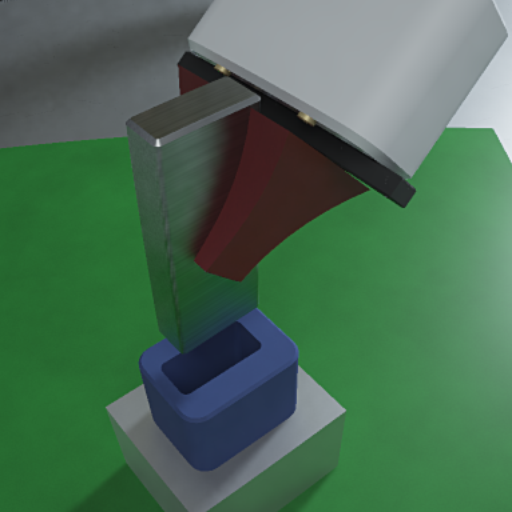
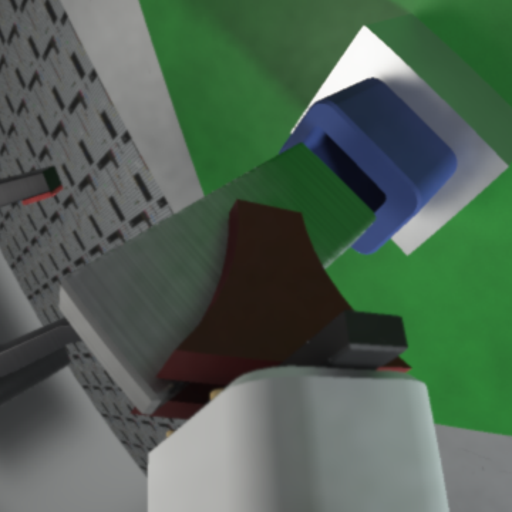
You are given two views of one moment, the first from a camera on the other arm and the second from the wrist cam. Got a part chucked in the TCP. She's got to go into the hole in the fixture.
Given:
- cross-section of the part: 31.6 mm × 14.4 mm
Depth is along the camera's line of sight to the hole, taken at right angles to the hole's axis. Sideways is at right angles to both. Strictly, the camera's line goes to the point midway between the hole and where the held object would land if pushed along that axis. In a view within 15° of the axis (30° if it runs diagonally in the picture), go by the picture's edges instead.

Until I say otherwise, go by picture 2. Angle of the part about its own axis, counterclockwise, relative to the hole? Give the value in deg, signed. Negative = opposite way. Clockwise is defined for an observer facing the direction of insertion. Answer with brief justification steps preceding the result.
Across its tip, its midline runs from (295, 157) to (364, 226)
Matched to the hole, that would run from (296, 155) to (363, 227)
So it's rolled about 2° counterclockwise
Final answer: 2
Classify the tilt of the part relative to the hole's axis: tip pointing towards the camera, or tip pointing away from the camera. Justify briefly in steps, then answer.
Tip at (329, 191)
50 mm back along its center line: (208, 278)
If it were straight, that would be at (211, 275)
The difference has a component of 4.4 px away from the camera
At about 2.31 px/mm, that's 4.4 / 2.31 = 1.9 mm
Its back end leans asin(1.9 / 50) = 2° that way, so its tip points towards the camera
Final answer: towards
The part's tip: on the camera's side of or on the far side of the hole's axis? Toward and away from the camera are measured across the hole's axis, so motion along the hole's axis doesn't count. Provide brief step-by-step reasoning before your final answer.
Picture 2: tip at (329, 191), hole at (339, 174)
Picture 1: tip at (209, 318), hole at (211, 356)
Let g be the gap along the axis, d the offset away from picture 2's camera, and s the offset downward in picture 2
s ≈ 2.3 mm
In picture 2 it looks 5.2 mm out along the axis: 0.63 g + 0.77 d - 0.01 s = 5.2
In picture 1 it looks 12.2 mm out along the axis: 0.61 g - 0.74 d + 0.27 s = 12.2
Solving: g = 13.7 mm, d = -4.4 mm
Final answer: camera's side
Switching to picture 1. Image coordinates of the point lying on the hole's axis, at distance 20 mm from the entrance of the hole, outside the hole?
(206, 317)
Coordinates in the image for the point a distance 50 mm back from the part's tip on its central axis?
(200, 202)
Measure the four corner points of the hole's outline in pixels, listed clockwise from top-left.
(157, 366), (236, 319), (264, 346), (184, 397)
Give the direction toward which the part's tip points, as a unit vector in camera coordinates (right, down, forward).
[-0.06, 0.62, 0.78]
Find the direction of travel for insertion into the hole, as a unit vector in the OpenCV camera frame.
[-0.04, 0.65, 0.76]
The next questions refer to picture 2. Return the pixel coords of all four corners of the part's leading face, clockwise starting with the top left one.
(303, 144), (375, 214), (354, 237), (287, 169)
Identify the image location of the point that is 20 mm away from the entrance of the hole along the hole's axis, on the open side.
(304, 199)
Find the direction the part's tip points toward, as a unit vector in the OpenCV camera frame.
[0.63, -0.38, 0.67]
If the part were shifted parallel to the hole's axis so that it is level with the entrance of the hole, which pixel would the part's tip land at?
(352, 174)
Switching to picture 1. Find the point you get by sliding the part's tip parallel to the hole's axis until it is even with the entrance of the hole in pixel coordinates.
(212, 344)
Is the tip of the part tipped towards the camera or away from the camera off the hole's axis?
away
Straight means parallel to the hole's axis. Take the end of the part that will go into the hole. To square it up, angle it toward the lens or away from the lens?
Toward the lens
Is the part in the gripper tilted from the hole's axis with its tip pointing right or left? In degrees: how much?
left, 1 degree
